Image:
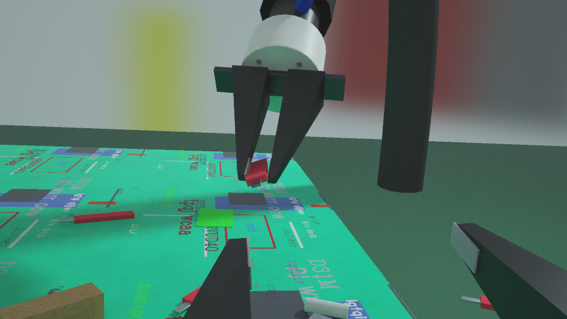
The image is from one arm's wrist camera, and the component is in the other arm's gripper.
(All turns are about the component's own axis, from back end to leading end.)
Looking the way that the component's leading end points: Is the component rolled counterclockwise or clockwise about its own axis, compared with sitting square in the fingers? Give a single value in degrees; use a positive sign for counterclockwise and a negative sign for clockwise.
-20
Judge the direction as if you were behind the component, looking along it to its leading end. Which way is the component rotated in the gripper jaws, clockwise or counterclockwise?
clockwise
